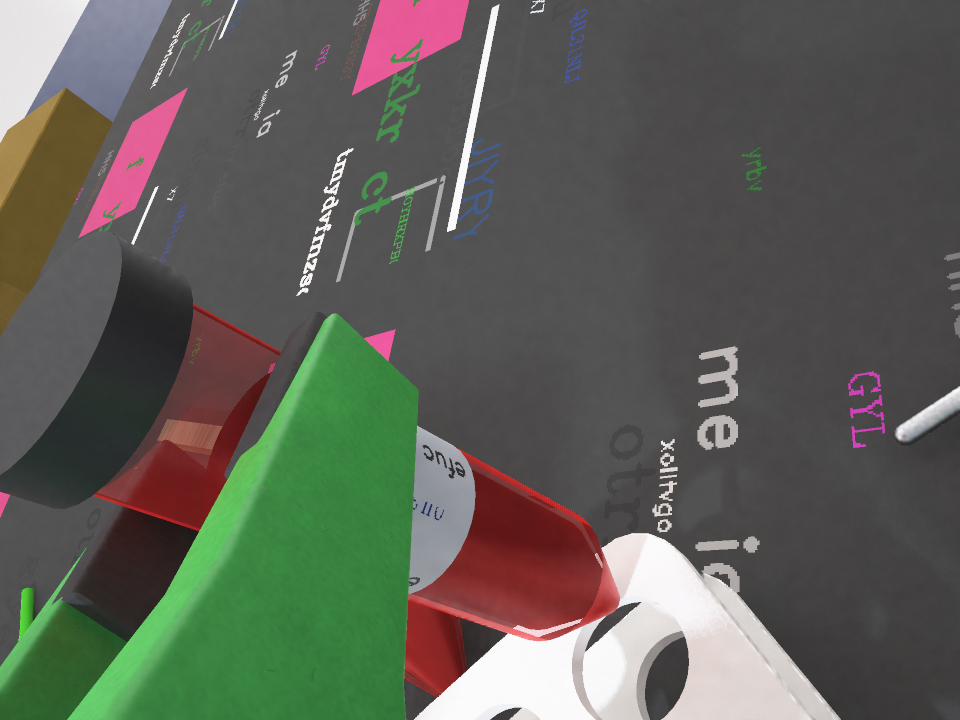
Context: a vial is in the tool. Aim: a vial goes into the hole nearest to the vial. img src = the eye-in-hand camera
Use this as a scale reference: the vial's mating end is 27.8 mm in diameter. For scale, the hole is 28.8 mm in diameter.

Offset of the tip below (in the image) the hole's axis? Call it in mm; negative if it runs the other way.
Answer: -10.0
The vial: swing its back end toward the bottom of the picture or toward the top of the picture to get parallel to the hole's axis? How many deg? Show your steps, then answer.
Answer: Tip at (606, 599)
50 mm back along its center line: (469, 539)
If it were straight, that would be at (478, 528)
The difference has a component of 13.6 px toward the bottom of the picture
At about 5.41 px/mm, that's 13.6 / 5.41 = 2.5 mm
Its back end leans asin(2.5 / 50) = 3° that way, so its tip points toward the top of the picture
Final answer: up, 3°
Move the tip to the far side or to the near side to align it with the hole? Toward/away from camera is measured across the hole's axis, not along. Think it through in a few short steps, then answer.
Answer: Tip at (606, 599), hole at (627, 661)
Gap along the axis ≈ 3.4 mm
Pushed straight in, it lands at (613, 603)
Its miss has a component of 36.2 px to the far side
Scale that way ≈ 3.95 px/mm
Offset = 36.2 / 3.95 = 9.2 mm
Final answer: near side
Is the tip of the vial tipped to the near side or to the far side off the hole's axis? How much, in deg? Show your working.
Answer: If it were straight, the vial would be seen about 32° from end-on
It's seen about 33° from end-on
Its back end leans 33 - 32 = 1° to the far side, so its tip points to the near side
Final answer: near side, 1°
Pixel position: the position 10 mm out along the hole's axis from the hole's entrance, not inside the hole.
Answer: (606, 651)
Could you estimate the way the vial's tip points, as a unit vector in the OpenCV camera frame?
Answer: [0.61, 0.41, 0.67]
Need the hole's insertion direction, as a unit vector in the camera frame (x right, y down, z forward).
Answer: [0.58, 0.46, 0.68]
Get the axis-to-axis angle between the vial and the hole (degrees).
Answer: 3°
